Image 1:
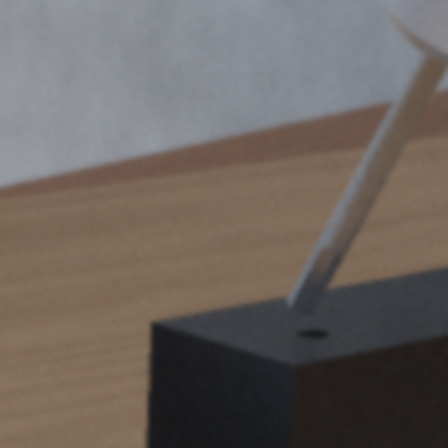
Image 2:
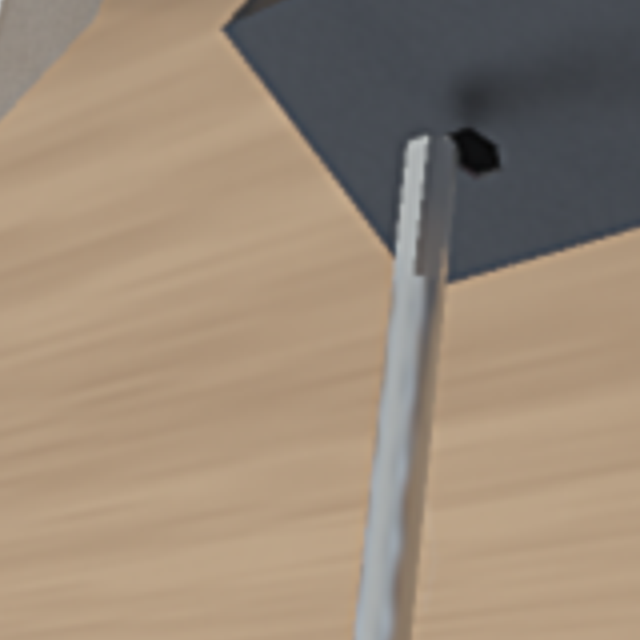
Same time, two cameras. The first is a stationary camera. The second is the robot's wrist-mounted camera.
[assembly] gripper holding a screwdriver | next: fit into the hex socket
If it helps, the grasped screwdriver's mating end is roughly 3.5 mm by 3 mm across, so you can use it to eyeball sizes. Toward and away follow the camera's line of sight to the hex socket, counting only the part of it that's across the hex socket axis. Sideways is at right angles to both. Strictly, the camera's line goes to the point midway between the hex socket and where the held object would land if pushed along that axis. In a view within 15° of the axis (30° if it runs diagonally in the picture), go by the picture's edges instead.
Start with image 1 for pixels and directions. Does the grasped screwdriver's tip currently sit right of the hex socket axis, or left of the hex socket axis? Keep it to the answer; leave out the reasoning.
left
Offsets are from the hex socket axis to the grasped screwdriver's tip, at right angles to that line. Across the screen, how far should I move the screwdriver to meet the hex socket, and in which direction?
2 mm to the right
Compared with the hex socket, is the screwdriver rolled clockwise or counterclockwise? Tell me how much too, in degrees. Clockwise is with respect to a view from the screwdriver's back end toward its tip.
3° clockwise
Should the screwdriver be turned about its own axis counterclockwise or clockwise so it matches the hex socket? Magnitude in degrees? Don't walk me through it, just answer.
3° counterclockwise
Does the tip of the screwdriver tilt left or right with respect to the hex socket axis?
left
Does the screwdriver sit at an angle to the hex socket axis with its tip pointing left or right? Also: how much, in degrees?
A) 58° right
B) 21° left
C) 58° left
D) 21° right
B
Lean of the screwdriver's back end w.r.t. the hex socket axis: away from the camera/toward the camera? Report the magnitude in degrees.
22° toward
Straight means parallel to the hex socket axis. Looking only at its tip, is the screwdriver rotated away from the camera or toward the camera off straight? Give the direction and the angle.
Away from the camera, 22°
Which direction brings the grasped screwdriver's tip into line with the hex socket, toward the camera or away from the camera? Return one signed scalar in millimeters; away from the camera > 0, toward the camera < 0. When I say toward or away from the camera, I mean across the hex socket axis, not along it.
-2
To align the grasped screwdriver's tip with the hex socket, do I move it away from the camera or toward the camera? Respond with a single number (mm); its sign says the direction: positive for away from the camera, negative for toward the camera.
-2
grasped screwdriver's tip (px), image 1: (299, 308)
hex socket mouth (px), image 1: (314, 333)
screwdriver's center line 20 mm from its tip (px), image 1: (369, 179)
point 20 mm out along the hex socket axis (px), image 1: (322, 166)
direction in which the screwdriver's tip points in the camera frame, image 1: [-0.31, 0.75, 0.58]
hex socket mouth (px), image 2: (472, 153)
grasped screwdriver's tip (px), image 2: (433, 145)
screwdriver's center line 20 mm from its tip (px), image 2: (403, 435)
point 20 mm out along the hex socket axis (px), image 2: (332, 350)
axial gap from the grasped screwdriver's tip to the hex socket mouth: 3 mm
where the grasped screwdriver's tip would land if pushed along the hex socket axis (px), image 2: (450, 122)
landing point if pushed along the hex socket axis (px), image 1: (298, 329)
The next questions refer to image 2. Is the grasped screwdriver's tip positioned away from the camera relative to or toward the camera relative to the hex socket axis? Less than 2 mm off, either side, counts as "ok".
ok
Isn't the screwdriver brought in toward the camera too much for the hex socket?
Yes
